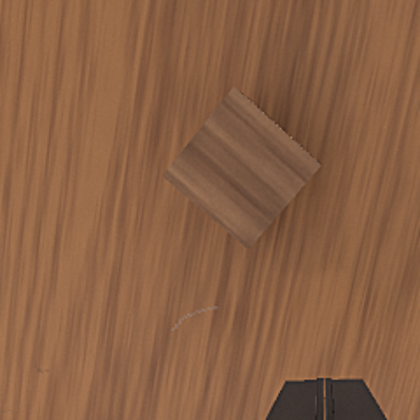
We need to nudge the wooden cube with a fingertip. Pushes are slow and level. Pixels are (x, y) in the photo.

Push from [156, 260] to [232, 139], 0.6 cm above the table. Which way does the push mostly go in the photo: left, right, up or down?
up

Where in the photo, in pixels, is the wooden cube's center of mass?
[247, 169]

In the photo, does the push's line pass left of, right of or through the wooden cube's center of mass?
Left of it

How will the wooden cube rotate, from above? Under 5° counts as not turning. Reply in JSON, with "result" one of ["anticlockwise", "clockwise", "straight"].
{"result": "clockwise"}
